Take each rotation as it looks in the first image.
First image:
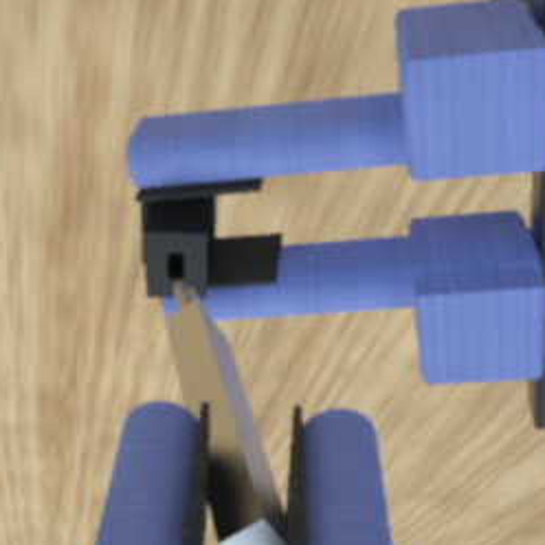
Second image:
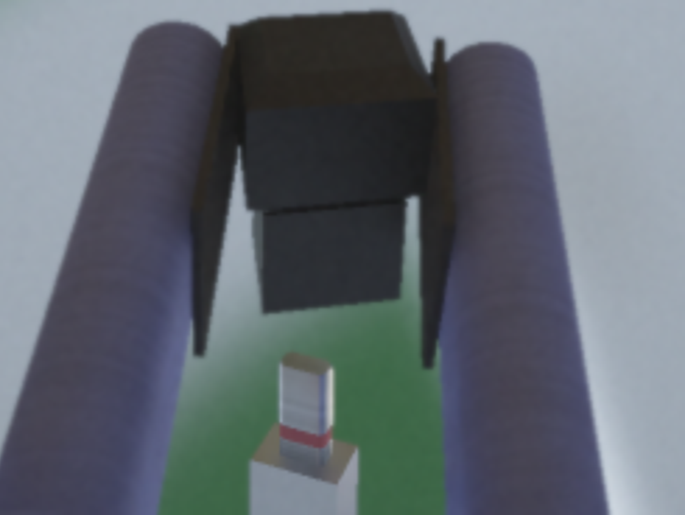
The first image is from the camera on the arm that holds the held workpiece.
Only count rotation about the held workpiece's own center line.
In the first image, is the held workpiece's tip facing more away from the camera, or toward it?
away
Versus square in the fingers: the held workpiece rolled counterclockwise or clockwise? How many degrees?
counterclockwise, 31°
